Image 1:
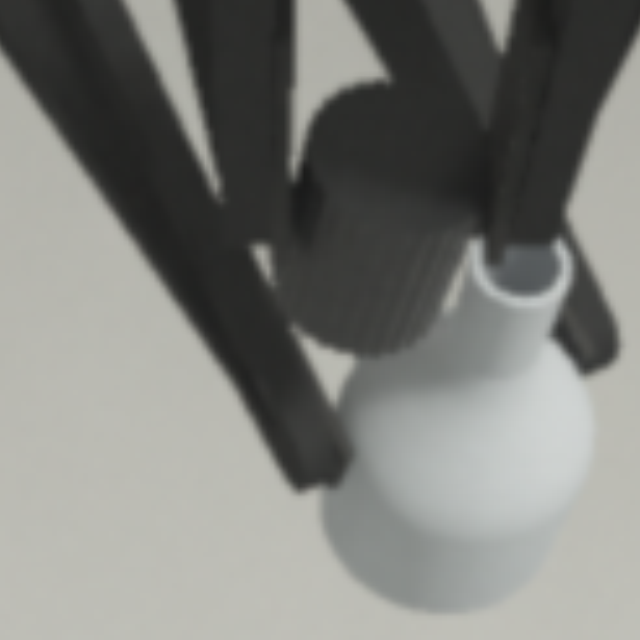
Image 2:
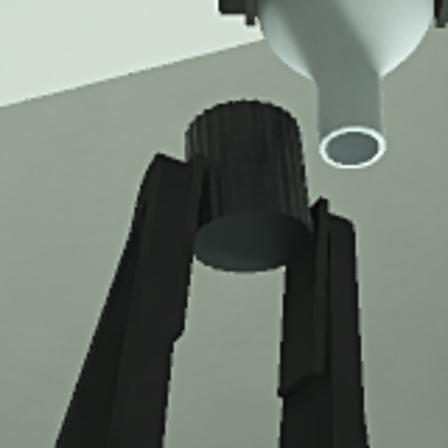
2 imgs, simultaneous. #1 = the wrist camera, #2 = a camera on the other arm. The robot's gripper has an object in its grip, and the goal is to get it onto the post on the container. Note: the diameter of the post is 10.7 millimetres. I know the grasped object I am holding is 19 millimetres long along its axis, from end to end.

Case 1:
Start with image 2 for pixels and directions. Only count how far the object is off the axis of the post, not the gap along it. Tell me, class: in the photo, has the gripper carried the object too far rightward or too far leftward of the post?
It has carried it too far leftward.

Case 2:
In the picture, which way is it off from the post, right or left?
left

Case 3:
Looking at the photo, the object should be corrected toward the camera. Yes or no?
No

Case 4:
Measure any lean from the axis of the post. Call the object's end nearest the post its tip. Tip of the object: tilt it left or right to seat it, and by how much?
Right by 5.1°
